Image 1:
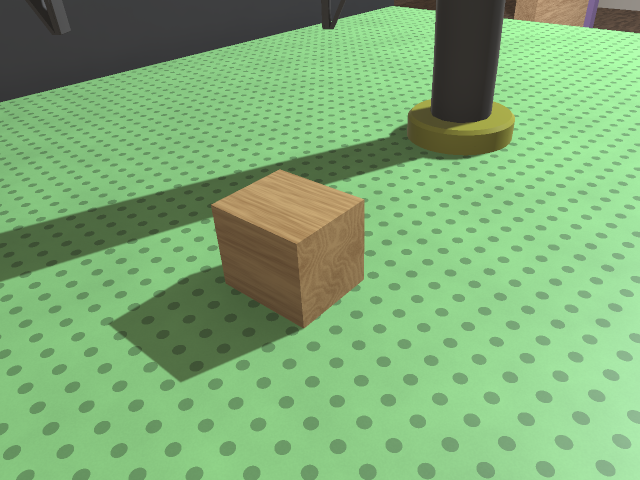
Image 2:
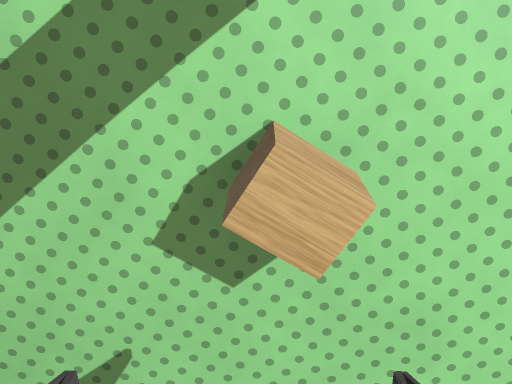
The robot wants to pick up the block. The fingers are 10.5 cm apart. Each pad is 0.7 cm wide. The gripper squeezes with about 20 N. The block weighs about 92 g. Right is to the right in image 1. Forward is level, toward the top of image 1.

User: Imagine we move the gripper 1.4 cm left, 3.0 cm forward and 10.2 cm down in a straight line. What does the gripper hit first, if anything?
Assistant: The block
